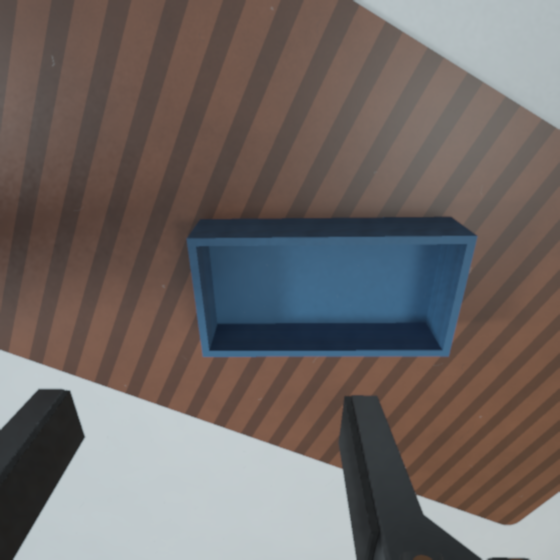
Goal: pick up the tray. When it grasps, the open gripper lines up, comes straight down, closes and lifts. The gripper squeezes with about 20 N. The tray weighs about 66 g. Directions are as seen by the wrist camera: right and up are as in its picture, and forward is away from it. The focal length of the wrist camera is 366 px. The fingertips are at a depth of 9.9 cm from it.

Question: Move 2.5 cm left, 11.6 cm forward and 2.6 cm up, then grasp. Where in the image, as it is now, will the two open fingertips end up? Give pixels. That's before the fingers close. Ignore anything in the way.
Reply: (144, 297) and (265, 299)

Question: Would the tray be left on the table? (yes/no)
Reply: no

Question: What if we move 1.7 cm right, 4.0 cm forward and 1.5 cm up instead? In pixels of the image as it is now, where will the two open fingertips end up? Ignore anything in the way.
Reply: (182, 334) and (369, 338)

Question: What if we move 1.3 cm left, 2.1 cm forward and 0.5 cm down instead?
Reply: (74, 405) and (290, 410)
